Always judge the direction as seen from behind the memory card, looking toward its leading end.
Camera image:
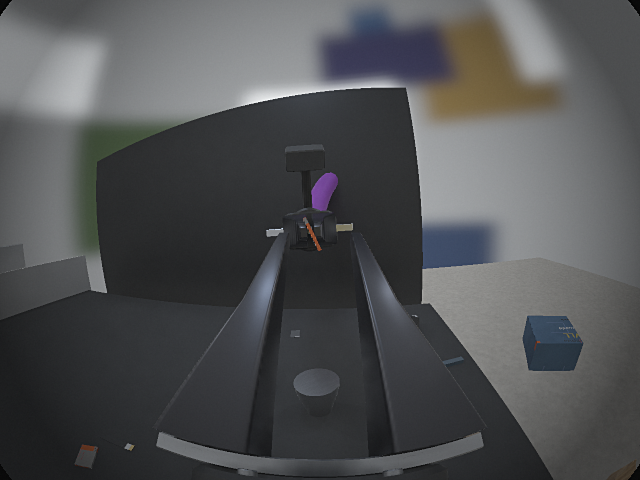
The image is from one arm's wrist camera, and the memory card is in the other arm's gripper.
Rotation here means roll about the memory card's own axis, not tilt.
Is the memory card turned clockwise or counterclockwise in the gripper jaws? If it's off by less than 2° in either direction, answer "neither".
clockwise
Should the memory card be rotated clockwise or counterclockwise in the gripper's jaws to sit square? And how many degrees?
22° counterclockwise
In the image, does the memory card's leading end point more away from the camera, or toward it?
toward
